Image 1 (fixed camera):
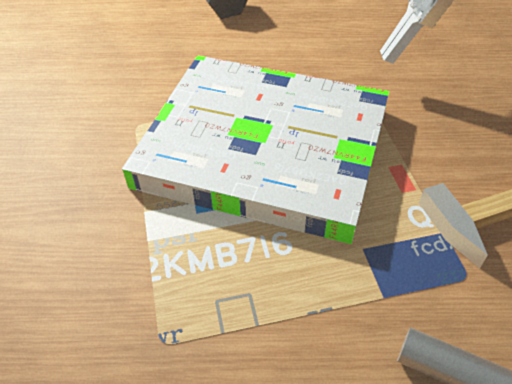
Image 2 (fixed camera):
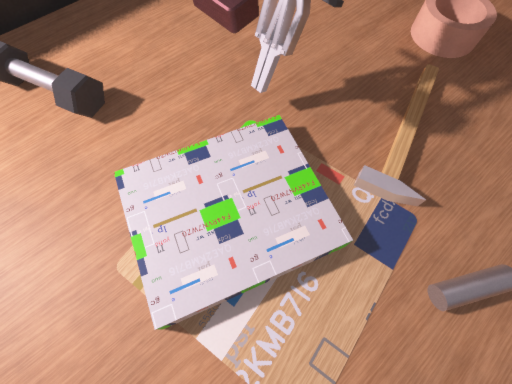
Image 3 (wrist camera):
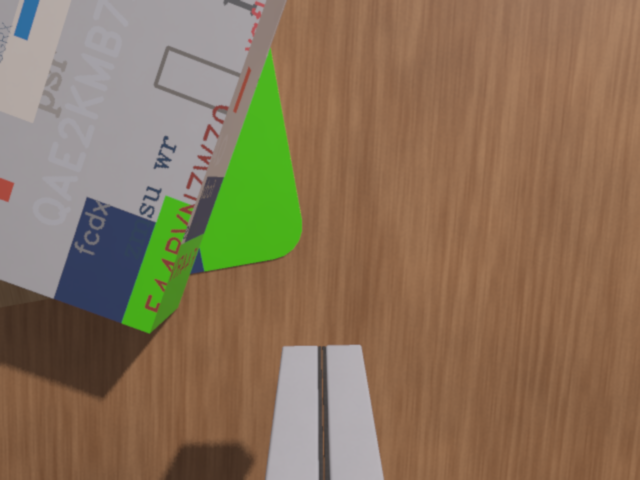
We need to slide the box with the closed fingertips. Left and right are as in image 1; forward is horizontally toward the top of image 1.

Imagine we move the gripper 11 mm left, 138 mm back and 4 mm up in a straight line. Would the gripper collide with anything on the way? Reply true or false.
false
